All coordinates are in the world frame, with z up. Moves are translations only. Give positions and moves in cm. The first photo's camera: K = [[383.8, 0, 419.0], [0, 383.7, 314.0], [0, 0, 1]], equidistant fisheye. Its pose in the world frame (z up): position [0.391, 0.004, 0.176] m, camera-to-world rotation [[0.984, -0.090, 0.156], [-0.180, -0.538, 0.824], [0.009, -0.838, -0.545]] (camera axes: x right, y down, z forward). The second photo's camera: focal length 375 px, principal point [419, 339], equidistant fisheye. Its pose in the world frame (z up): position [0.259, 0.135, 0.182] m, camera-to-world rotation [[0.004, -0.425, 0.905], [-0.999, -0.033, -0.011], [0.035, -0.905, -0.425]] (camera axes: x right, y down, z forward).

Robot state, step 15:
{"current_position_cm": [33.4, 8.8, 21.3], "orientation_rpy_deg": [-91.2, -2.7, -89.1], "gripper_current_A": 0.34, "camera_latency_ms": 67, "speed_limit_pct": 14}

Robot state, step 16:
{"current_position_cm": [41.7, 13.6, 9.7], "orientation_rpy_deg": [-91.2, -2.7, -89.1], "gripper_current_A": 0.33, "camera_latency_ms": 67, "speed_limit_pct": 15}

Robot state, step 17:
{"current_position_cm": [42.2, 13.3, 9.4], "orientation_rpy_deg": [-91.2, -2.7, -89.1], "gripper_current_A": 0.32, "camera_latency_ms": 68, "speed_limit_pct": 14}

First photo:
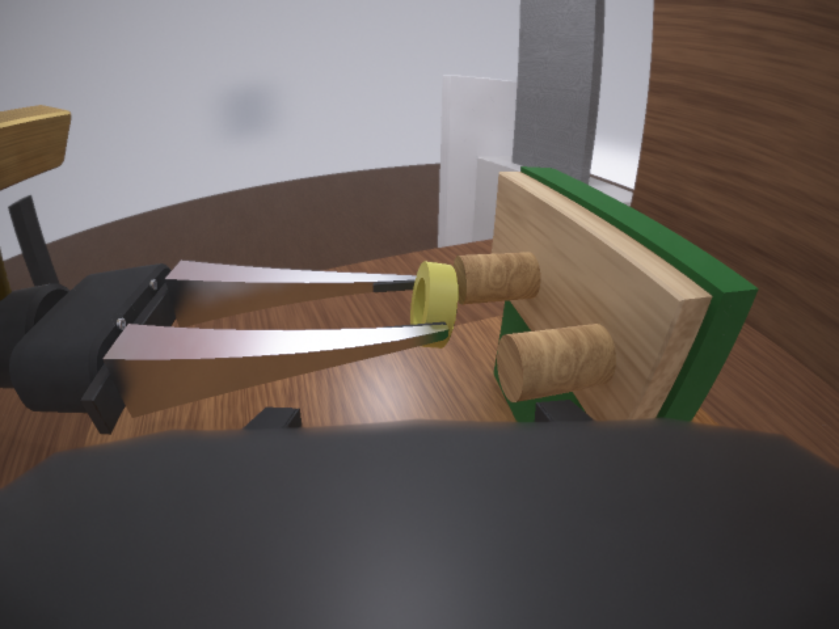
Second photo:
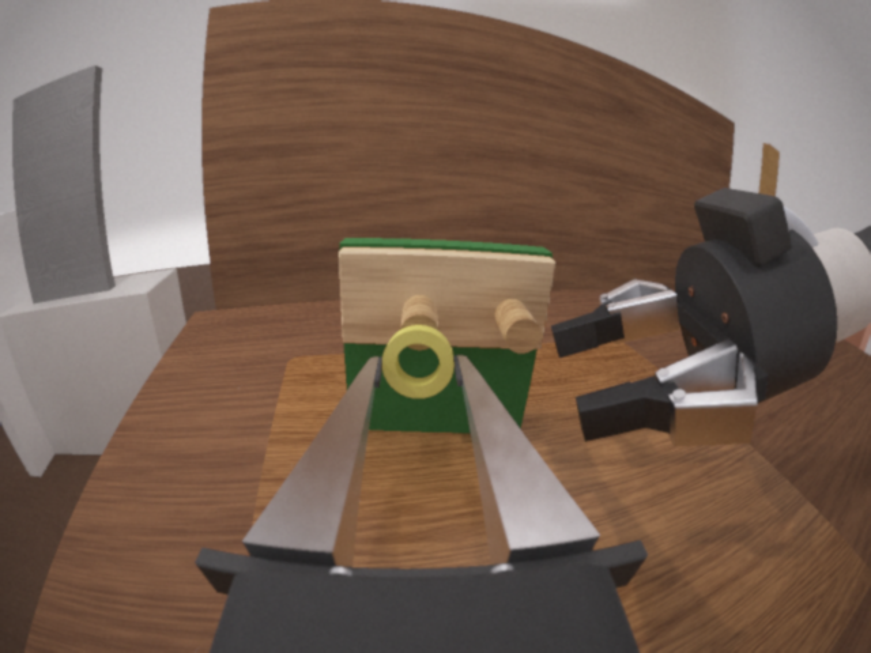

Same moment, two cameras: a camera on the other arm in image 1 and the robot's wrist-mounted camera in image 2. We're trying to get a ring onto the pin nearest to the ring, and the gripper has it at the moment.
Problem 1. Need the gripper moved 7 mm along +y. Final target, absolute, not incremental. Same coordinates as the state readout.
[42.2, 14.0, 9.4]
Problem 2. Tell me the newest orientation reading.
[-91.2, -2.7, -89.1]
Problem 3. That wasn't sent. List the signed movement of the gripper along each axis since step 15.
[8.8, 4.5, -11.9]
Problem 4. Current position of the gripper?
[42.2, 13.3, 9.4]
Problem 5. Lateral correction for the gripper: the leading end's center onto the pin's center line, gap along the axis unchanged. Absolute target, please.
[42.2, 13.3, 10.6]
